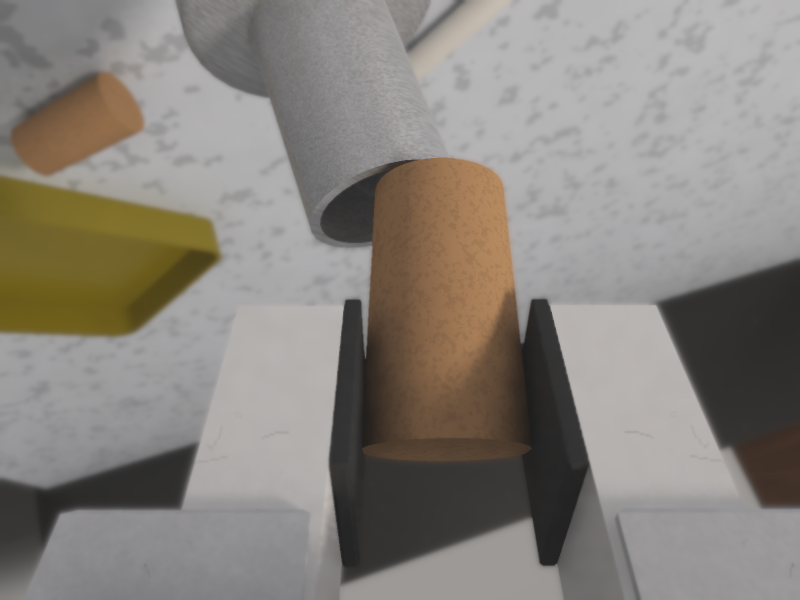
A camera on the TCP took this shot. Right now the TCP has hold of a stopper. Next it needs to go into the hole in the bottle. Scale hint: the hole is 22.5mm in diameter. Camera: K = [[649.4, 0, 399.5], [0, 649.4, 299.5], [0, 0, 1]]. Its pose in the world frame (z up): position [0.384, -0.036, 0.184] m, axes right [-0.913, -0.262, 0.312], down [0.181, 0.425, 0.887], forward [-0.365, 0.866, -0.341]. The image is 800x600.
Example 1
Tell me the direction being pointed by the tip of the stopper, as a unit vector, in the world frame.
[-0.30, -0.09, -0.95]
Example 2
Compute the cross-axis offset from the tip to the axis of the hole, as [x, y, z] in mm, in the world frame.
[6.0, 7.8, 0.0]
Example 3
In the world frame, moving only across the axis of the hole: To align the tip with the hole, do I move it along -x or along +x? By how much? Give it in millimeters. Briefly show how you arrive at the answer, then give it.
Move right ≈ -8.9 mm, along [-0.89, -0.46, 0.00]
Move farther from the camera ≈ 4.2 mm, along [-0.46, 0.89, 0.00]
x: -8.9 × -0.89 + 4.2 × -0.46 = 6.0 mm
=> 6.0 mm +x
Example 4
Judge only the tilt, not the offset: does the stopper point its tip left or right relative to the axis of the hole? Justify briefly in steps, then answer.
Tip at (439, 193)
30 mm back along its center line: (443, 379)
If it were straight, that would be at (509, 368)
The difference has a component of 65.0 px left
At about 7.07 px/mm, that's 65.0 / 7.07 = 9.2 mm
Its rear end leans asin(9.2 / 30) = 18° that way, so its tip points right
=> Right
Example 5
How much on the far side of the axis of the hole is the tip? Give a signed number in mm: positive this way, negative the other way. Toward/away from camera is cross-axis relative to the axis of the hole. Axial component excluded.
-4.2
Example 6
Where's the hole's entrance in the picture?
(385, 207)
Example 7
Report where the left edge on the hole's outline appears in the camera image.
(323, 232)
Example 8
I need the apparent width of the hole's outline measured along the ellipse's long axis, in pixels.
135
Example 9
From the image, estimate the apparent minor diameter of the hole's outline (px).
64
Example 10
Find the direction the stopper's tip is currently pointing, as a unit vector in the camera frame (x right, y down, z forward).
[0.00, -0.94, 0.35]
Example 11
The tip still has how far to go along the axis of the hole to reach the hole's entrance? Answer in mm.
3.3 mm
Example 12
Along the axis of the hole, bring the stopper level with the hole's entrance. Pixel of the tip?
(432, 176)
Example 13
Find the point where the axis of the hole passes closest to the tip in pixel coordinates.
(391, 224)
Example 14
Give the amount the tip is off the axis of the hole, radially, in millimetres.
9.9
